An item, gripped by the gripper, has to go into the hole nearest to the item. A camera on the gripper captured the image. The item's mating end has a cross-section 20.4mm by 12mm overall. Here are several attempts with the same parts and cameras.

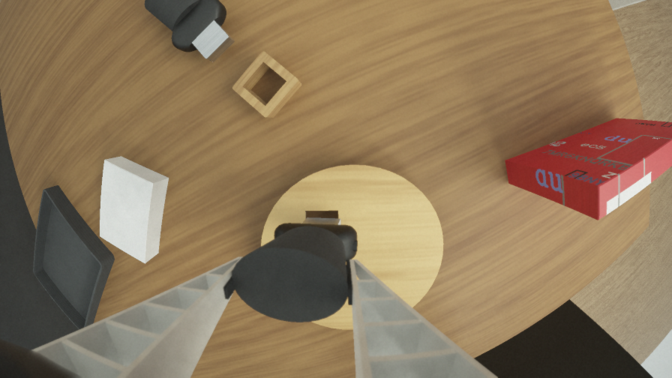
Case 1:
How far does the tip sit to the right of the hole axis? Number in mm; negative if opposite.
2.0
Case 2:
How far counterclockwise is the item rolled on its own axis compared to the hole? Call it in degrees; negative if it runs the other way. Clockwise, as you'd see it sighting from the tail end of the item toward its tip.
-1
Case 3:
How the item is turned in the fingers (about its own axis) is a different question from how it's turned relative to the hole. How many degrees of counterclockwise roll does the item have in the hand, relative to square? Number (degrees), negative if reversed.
0
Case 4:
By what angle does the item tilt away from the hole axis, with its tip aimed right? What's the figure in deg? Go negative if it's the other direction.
7
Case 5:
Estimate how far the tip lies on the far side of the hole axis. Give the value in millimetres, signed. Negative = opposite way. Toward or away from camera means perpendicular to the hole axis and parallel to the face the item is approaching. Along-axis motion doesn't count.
1.8

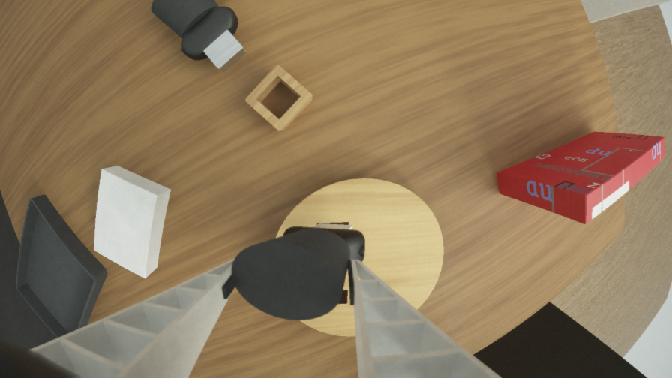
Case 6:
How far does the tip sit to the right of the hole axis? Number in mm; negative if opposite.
1.6
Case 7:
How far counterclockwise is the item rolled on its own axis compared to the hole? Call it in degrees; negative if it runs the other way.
0
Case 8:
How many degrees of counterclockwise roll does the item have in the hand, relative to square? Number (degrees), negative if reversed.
0
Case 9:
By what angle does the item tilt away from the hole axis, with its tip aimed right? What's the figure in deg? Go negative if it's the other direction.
17
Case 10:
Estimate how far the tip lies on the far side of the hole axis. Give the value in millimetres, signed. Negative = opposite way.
-2.8

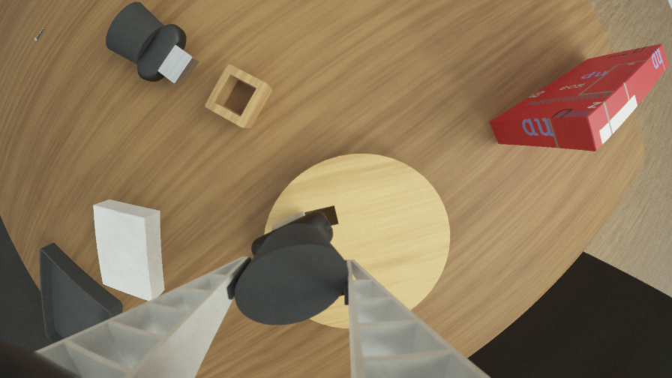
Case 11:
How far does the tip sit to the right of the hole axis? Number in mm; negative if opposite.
-15.9
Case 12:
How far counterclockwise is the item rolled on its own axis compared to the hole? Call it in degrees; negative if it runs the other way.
12
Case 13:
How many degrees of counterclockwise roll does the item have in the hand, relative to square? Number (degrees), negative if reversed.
25
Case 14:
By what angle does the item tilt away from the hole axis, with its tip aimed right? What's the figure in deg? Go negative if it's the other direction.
-5
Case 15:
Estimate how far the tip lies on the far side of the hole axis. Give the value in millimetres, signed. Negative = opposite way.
7.3

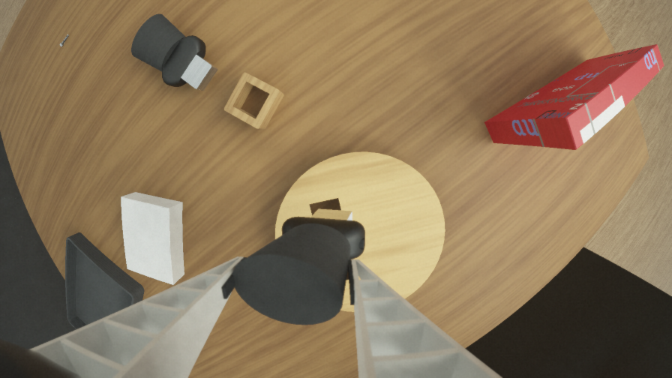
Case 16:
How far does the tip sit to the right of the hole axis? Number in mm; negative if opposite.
7.1
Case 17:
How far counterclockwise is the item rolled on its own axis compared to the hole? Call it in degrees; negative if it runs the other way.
-13
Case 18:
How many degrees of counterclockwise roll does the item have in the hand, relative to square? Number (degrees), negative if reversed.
0
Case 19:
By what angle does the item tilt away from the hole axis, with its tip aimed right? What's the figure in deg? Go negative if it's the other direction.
13
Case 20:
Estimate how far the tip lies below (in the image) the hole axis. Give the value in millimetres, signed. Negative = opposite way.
-0.9

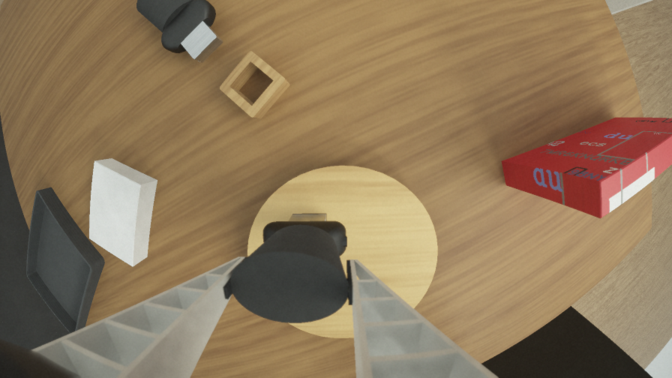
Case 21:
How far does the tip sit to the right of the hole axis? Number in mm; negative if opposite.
0.0
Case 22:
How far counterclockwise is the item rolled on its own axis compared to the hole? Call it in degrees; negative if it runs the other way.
0
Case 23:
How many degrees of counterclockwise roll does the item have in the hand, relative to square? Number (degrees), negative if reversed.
1
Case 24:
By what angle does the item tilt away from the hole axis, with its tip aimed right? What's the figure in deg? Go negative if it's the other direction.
0
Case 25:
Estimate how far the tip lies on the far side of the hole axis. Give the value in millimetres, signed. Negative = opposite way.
-0.1

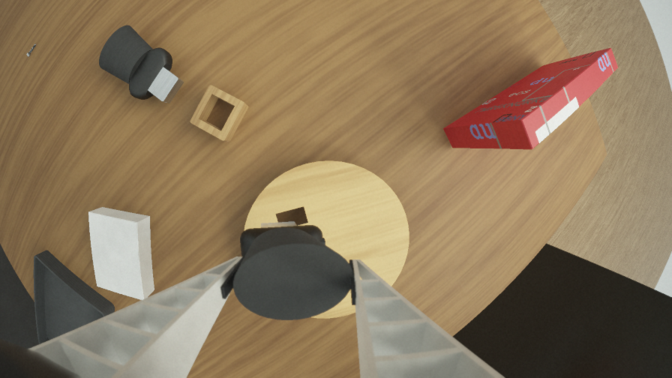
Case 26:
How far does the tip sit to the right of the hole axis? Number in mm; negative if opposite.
-8.0
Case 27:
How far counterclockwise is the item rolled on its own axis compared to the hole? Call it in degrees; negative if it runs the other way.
-13
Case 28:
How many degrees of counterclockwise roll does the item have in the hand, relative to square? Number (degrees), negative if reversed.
1
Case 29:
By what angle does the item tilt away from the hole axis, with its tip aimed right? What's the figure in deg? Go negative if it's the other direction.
-8
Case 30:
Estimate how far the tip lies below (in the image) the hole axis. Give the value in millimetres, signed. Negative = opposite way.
1.7

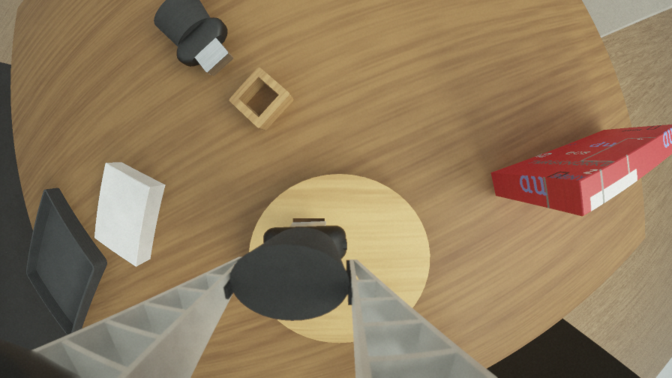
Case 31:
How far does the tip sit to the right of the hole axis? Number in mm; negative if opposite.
1.8
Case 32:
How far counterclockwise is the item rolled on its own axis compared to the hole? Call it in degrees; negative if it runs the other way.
3
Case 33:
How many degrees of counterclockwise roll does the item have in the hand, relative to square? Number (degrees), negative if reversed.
3
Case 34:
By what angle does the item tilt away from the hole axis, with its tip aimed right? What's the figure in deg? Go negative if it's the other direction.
0
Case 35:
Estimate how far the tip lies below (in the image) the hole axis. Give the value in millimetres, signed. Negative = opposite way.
-0.2

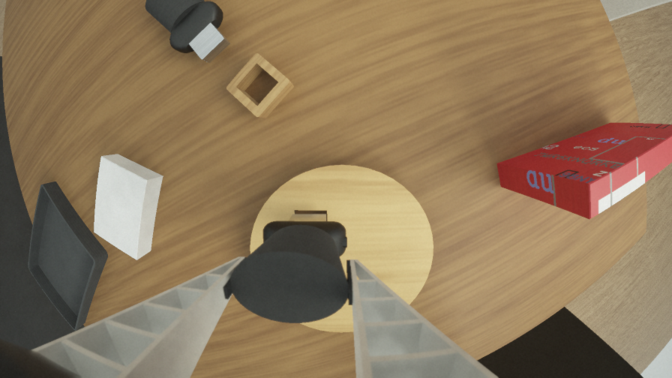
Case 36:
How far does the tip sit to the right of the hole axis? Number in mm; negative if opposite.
0.0
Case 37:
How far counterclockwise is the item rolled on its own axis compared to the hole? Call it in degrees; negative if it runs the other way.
0
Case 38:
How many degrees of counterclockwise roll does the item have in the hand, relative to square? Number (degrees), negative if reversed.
0
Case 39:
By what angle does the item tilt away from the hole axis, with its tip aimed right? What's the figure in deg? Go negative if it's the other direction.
0
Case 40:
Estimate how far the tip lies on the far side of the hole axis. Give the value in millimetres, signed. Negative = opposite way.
0.0
